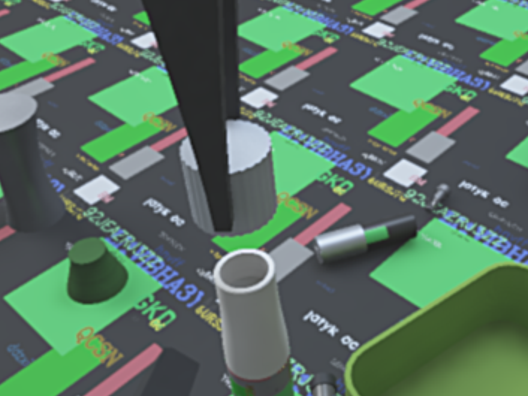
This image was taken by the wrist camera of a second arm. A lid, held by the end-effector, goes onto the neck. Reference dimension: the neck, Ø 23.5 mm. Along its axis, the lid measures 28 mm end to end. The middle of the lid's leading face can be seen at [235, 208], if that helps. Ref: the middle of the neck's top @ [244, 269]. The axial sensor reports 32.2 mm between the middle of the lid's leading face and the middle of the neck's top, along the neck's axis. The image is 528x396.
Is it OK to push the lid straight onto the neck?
Yes. It's lined up and straight, so slide it straight on.
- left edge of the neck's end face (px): [215, 275]
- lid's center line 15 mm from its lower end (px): [230, 175]
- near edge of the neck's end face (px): [247, 291]
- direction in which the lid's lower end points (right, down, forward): [0.01, 0.80, 0.60]
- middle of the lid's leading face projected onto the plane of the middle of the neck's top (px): [245, 270]
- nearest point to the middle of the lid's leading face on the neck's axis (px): [234, 207]
